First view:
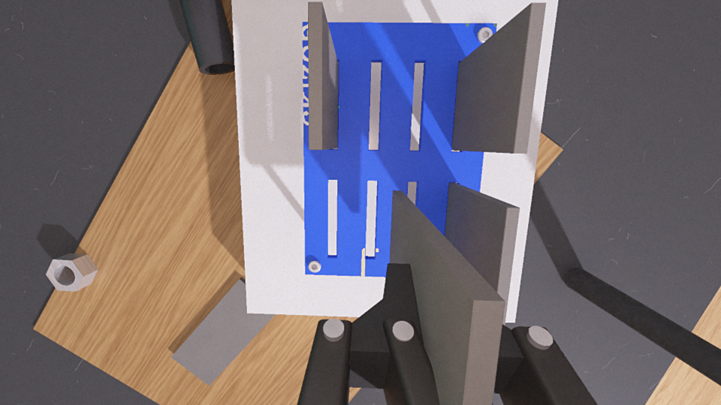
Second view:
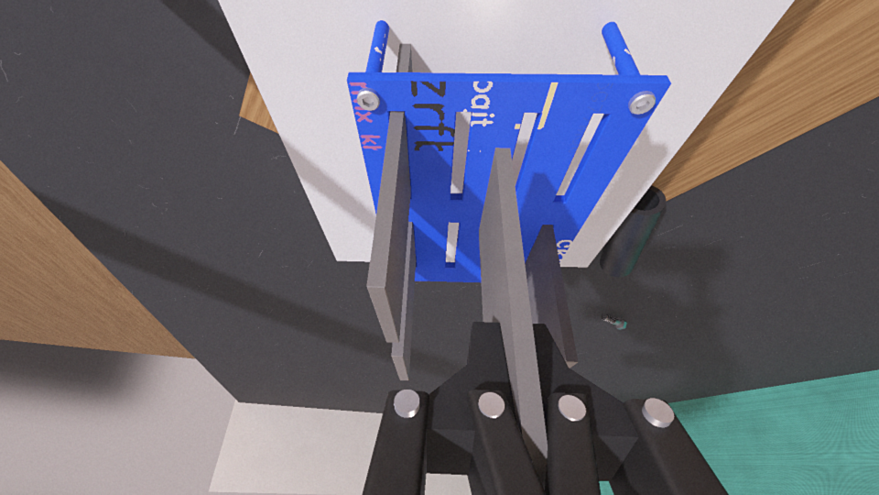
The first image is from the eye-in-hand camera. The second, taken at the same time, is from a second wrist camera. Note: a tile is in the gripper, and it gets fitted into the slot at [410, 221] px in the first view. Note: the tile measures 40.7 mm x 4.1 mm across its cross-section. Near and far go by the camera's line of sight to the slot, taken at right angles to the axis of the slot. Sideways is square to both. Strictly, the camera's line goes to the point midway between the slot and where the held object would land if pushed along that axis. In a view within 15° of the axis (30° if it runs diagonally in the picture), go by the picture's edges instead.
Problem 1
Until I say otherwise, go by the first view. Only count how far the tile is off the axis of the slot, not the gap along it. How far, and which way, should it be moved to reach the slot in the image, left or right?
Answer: 10 mm right
